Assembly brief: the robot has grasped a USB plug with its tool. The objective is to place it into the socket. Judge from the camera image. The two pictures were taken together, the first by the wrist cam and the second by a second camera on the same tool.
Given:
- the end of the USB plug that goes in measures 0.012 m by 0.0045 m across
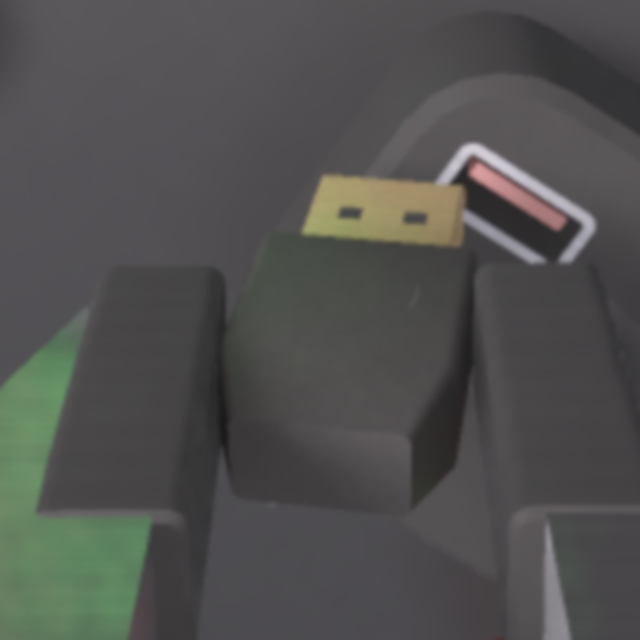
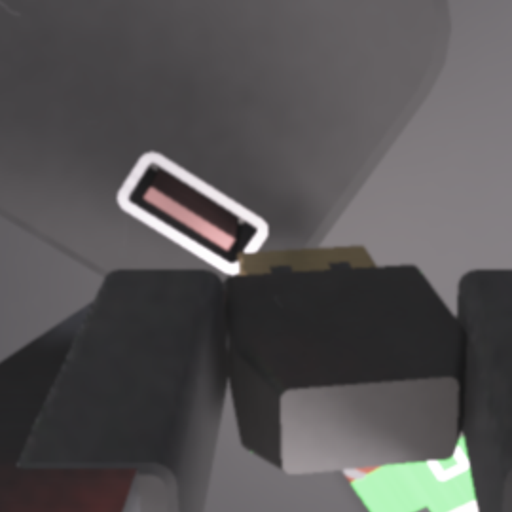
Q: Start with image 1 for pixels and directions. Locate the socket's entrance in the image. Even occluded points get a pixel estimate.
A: (513, 209)

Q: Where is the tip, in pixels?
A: (393, 202)

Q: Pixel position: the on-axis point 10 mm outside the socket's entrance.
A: (524, 268)

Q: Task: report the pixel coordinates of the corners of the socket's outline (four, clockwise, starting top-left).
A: (471, 151), (586, 224), (554, 265), (440, 193)

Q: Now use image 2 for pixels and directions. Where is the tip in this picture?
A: (301, 270)

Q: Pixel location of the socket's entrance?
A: (193, 214)

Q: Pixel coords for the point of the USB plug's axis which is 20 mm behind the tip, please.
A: (338, 353)

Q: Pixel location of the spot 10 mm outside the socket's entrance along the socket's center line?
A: (180, 252)

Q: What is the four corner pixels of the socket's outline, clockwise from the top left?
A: (151, 160), (260, 228), (233, 266), (125, 199)

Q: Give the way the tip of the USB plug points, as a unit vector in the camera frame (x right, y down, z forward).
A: [-0.17, -0.35, 0.92]

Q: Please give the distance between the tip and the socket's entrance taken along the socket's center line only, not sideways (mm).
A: 5.6 mm

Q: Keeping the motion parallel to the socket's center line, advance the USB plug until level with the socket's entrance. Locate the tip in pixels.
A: (303, 248)

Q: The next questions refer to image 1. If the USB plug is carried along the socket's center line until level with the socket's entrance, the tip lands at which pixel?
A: (392, 171)

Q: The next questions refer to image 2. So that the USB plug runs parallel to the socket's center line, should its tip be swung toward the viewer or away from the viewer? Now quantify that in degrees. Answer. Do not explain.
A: Toward, 5.4 degrees

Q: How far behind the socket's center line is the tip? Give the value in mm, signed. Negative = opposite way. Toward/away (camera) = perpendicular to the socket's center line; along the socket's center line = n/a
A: 1.3

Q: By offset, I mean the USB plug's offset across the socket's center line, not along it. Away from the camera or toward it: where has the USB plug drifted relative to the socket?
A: Away from it

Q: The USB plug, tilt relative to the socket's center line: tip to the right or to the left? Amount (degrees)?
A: Left, 8.6 degrees

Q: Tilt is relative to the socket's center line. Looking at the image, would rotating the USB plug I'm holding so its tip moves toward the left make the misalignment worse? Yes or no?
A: Yes

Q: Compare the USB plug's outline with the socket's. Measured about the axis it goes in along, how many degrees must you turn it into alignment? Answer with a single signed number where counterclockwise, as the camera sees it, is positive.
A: -34.5 degrees

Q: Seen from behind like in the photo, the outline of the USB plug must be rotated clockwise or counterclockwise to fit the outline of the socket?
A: clockwise

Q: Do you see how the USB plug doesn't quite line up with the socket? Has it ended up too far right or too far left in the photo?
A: It's ended up too far right.

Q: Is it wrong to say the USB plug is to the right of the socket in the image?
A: No

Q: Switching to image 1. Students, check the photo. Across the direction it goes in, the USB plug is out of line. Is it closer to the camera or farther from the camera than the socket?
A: Closer

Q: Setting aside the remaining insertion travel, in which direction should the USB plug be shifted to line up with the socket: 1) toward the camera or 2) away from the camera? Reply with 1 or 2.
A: 2

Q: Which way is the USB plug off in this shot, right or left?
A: It's off to the left.

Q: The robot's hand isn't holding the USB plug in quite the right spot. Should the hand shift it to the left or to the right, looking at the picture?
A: It should shift it to the right.
